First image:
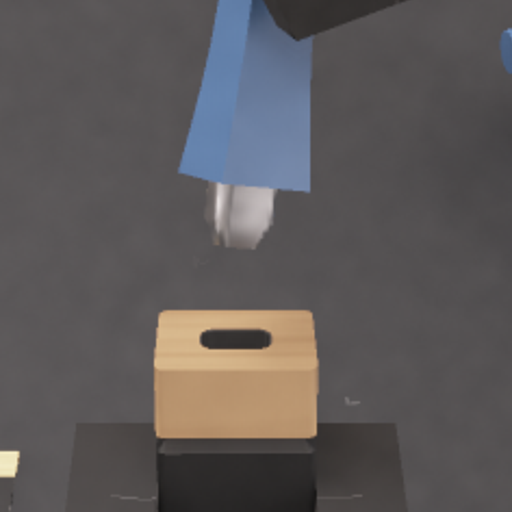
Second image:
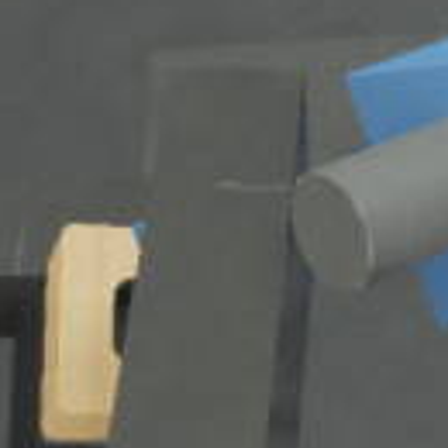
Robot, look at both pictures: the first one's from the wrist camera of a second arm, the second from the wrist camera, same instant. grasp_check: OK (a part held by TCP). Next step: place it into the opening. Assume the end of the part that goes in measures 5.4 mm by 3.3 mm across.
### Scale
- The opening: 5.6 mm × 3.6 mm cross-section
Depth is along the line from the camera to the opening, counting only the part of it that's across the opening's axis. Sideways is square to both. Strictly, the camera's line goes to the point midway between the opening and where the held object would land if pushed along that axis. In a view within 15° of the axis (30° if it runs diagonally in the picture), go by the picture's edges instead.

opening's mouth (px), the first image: (235, 338)
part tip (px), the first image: (235, 246)
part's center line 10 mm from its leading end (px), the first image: (251, 121)
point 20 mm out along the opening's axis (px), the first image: (235, 104)
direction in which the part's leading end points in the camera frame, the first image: [-0.13, 0.98, 0.12]
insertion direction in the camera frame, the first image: [0.00, 0.92, 0.40]
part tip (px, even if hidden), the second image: (165, 280)
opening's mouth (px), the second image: (141, 320)
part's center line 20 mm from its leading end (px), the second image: (326, 221)
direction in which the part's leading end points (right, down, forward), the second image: [-0.58, 0.31, 0.76]
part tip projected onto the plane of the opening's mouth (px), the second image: (141, 319)
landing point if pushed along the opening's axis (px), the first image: (235, 338)
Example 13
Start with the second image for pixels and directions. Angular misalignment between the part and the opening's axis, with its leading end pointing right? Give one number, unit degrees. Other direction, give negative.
-18
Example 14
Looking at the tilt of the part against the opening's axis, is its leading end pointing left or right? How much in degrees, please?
18° left
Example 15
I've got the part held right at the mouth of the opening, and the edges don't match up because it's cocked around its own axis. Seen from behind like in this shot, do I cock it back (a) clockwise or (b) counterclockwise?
a
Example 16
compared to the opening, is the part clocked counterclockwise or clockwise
counterclockwise
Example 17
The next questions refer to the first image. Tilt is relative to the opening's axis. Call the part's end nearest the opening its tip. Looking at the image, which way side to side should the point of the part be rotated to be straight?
Right
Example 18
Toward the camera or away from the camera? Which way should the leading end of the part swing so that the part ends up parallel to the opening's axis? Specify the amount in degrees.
16° away
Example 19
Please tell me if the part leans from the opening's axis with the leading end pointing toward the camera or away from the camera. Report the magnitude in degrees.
16° toward
